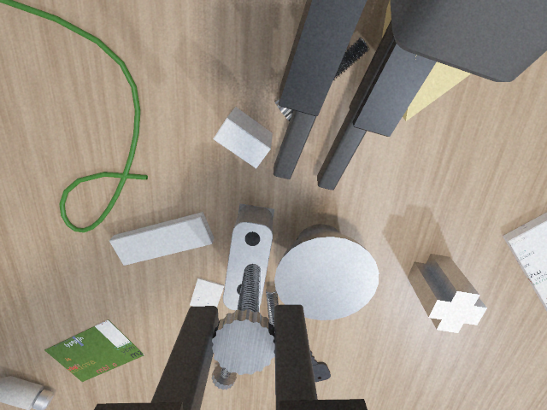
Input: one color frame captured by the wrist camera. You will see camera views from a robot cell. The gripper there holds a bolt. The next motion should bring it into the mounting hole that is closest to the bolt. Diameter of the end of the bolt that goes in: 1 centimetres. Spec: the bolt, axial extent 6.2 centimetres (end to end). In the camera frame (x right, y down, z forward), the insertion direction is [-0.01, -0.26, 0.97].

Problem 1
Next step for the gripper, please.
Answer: Move the bolt 3 mm left and 3 mm to the near side. Then guide it straight in.
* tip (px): [252, 271]
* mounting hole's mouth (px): [252, 238]
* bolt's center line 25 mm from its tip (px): [250, 295]
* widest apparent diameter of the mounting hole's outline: 15 px
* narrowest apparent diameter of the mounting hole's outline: 14 px
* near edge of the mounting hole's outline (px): [253, 231]
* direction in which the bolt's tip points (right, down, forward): [-0.01, -0.26, 0.97]
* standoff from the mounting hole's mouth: 42 mm
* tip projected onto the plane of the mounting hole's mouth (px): [256, 243]
